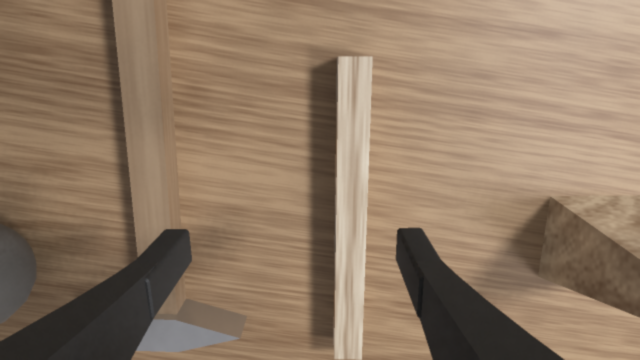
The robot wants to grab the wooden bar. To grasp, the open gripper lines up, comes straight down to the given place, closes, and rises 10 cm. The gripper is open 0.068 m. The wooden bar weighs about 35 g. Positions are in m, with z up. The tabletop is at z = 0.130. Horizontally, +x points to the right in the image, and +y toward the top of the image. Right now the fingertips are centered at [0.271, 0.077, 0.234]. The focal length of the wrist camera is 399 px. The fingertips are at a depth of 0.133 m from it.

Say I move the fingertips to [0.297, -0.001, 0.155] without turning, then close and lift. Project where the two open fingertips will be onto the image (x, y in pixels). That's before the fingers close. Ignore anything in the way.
[291, 310] and [409, 309]

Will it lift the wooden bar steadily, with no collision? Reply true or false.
false

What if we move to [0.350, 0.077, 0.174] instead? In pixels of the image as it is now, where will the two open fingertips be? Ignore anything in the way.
[397, 191] and [541, 190]

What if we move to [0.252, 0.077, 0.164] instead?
[197, 185] and [333, 184]

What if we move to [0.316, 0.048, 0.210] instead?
[326, 286] and [492, 285]

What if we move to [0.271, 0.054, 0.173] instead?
[234, 235] and [371, 235]

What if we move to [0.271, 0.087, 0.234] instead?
[187, 218] and [396, 217]

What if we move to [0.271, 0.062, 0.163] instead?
[237, 213] and [369, 212]
